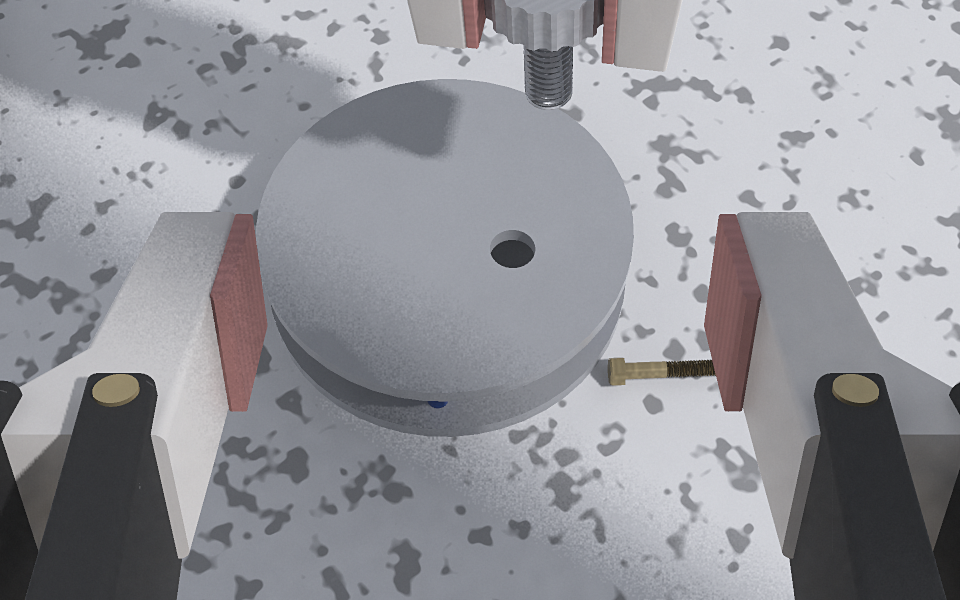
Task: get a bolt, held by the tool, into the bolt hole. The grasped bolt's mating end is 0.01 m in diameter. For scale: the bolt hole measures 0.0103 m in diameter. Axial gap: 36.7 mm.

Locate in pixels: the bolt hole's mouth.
[512, 248]
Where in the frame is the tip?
[548, 92]
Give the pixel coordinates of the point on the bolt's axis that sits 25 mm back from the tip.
[547, 6]
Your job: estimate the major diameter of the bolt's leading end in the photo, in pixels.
47 px
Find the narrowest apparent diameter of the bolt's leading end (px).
36 px
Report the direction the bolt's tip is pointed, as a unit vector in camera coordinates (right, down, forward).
[0.05, 0.49, 0.87]
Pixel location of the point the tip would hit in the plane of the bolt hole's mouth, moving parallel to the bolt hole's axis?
[541, 196]
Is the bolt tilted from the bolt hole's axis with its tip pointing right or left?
right
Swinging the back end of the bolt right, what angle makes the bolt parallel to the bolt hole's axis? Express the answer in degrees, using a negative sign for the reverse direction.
+3
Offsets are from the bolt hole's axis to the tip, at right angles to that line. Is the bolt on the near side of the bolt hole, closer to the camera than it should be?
No
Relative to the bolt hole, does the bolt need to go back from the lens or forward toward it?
Forward toward the lens, 14.7 mm.
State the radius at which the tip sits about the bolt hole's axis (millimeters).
16.0 mm
